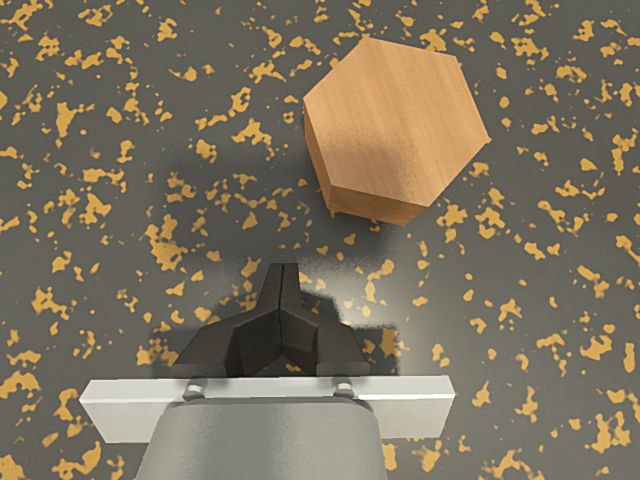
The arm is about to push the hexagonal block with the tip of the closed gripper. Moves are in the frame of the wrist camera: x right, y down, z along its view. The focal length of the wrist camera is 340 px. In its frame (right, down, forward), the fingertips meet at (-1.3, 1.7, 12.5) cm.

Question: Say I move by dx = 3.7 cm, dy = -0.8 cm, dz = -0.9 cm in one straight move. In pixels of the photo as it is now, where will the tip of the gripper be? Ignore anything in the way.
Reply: (391, 267)

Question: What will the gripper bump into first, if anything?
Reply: Nothing

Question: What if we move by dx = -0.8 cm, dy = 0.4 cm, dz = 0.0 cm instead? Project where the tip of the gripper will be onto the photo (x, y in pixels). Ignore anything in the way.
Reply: (262, 297)

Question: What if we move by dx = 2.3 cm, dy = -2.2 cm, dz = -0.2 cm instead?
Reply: (349, 225)

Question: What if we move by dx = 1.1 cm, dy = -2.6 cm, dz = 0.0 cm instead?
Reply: (316, 215)
